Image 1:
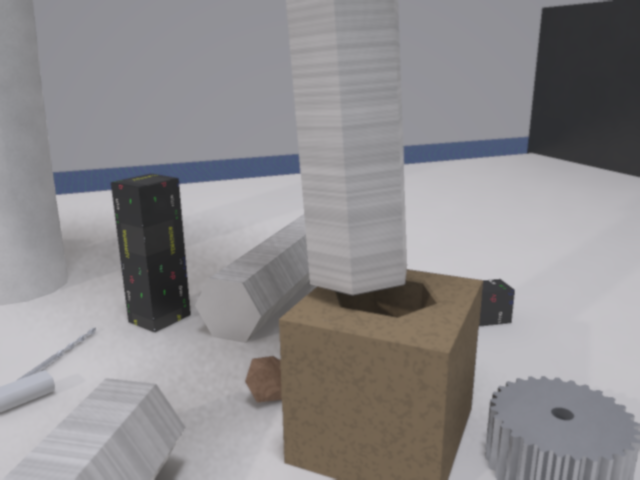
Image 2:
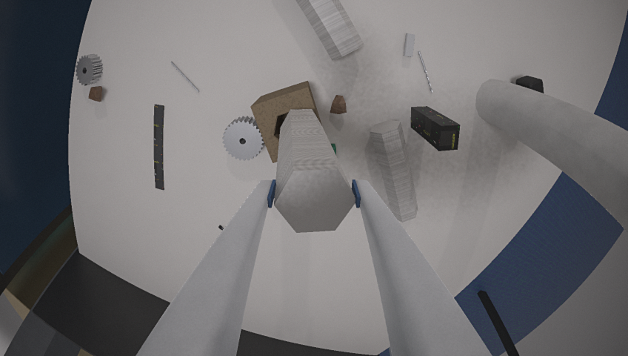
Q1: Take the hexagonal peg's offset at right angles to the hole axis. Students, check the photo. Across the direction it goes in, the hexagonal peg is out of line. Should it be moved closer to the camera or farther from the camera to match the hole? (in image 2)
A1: Farther

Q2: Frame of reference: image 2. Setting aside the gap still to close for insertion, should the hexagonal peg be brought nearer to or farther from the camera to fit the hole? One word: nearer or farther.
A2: farther

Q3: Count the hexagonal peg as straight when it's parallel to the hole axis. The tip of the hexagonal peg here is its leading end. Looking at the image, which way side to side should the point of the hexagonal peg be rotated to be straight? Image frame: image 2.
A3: Right

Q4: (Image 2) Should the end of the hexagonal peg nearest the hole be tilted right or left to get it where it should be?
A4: right

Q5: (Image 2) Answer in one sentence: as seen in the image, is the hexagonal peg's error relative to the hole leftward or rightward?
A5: Its error is rightward.

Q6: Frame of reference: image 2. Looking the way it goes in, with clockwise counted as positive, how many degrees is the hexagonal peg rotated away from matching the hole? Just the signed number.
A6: +17

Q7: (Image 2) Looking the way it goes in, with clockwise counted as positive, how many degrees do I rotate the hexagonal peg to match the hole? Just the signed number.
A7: -17

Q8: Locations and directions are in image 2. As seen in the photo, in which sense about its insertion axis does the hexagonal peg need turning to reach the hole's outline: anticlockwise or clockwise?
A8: anticlockwise

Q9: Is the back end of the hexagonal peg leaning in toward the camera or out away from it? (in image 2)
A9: toward

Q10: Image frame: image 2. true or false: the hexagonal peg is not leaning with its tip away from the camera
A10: false
